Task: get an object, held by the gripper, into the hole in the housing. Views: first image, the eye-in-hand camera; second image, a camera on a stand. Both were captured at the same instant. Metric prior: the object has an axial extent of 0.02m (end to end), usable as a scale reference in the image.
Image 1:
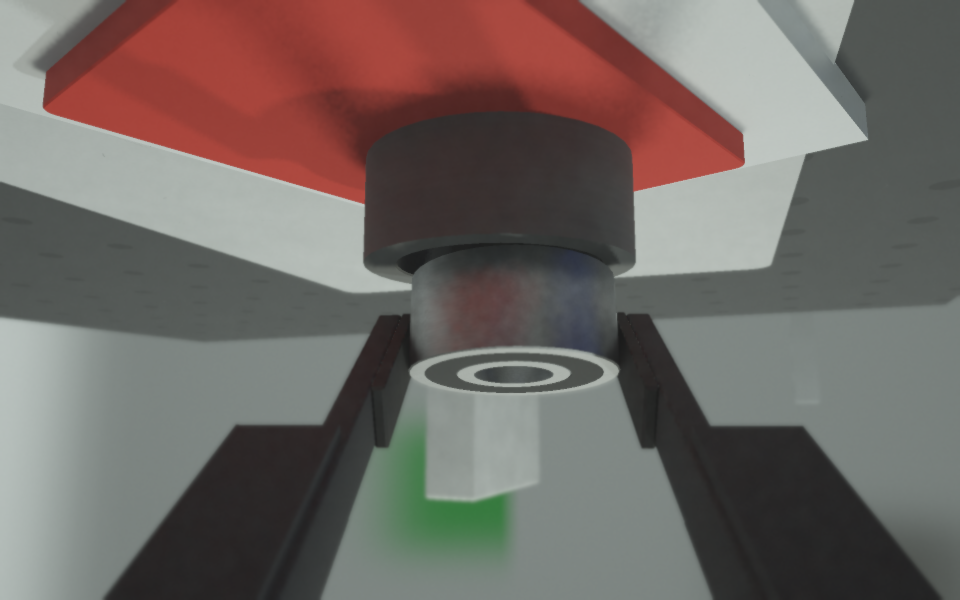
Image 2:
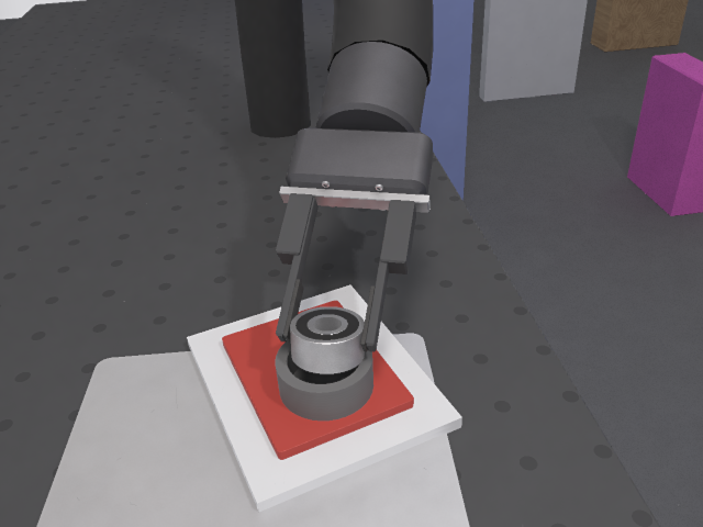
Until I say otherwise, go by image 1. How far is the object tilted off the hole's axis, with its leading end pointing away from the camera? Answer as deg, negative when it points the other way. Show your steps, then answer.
Leading end at (512, 284)
10 mm back along its center line: (513, 330)
If it were straight, that would be at (512, 331)
The difference has a component of 0.9 px closer to the camera
At about 0.55 px/mm, that's 0.9 / 0.55 = 1.6 mm
Its rear end leans asin(1.6 / 10) = 9° that way, so its leading end points farther from the camera
Answer: +9

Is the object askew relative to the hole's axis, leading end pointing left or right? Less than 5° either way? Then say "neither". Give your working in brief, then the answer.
Leading end at (512, 284)
10 mm back along its center line: (513, 330)
If it were straight, that would be at (512, 331)
The difference has a component of 0.2 px right
At about 4.78 px/mm, that's 0.2 / 4.78 = 0.0 mm
Its rear end leans asin(0.0 / 10) = 0° that way
Answer: neither
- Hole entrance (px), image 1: (498, 267)
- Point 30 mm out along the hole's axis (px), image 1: (499, 409)
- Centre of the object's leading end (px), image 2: (328, 353)
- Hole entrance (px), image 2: (323, 357)
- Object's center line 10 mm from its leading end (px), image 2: (327, 338)
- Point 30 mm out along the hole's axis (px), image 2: (320, 317)
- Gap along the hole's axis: 3.8 mm
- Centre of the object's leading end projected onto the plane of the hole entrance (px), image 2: (328, 358)
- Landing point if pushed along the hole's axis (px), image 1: (512, 267)

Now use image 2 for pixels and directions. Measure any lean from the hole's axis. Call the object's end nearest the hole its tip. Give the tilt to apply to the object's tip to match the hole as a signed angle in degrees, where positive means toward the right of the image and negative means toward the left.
+3°

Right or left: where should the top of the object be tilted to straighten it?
left

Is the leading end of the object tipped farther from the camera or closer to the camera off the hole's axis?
Closer

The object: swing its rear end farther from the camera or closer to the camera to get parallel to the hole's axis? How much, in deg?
9° closer
